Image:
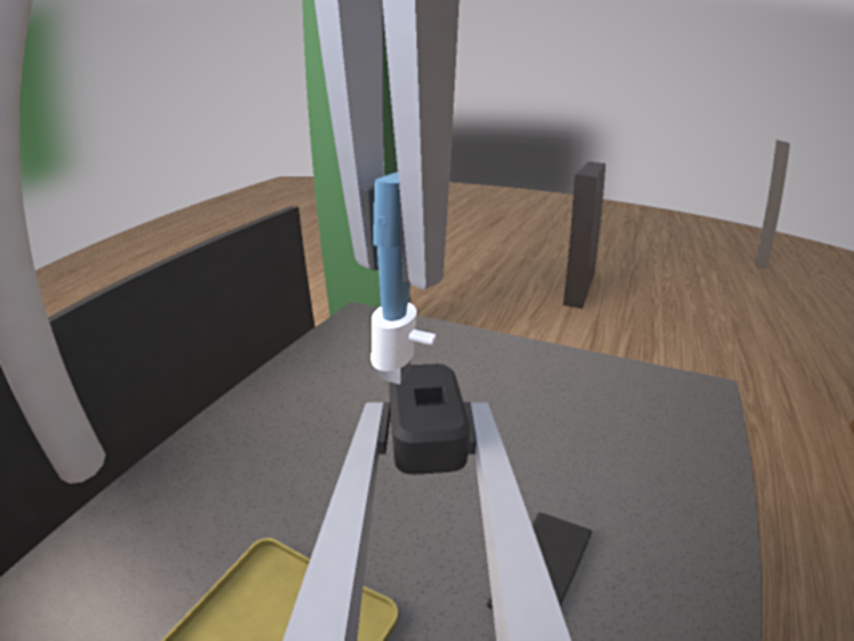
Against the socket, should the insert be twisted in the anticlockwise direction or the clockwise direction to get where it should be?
anticlockwise

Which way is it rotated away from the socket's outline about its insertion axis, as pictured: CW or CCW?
CW

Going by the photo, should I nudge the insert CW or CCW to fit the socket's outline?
Nudge it 26.1° CCW.

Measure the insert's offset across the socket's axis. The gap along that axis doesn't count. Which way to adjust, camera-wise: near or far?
Far.

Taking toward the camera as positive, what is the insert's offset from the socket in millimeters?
1.5 mm

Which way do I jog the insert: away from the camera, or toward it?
away

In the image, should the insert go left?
No

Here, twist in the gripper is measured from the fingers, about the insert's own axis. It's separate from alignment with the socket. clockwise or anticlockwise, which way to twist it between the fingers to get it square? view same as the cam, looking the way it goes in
clockwise

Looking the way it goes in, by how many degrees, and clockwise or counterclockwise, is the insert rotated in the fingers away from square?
It's rotated 26.2° counterclockwise away from square.

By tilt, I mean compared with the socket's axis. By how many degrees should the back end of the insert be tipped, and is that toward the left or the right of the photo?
3.1°, toward the left.

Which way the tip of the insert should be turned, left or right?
It should be turned to the right.
